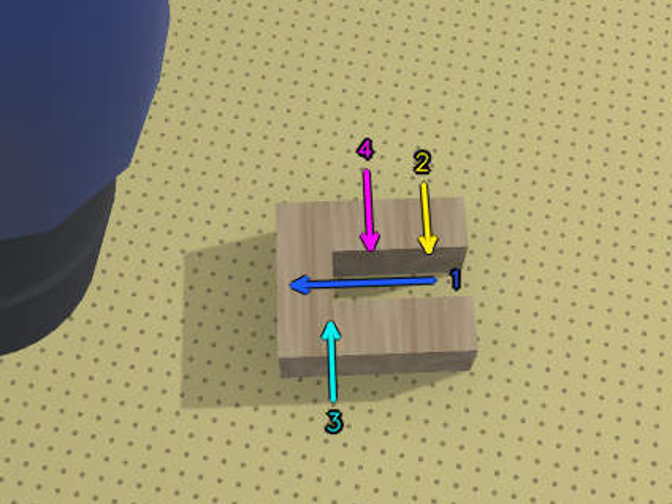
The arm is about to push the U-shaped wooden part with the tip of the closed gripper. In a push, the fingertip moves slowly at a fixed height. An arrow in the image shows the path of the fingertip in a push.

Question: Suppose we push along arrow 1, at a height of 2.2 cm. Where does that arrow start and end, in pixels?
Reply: From (433, 280) to (293, 285)

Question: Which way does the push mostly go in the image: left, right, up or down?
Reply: left

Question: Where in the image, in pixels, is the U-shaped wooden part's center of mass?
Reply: (364, 287)

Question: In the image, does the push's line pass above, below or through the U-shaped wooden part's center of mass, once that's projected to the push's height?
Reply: Through it

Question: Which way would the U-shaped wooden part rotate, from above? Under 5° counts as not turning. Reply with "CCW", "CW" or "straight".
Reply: straight
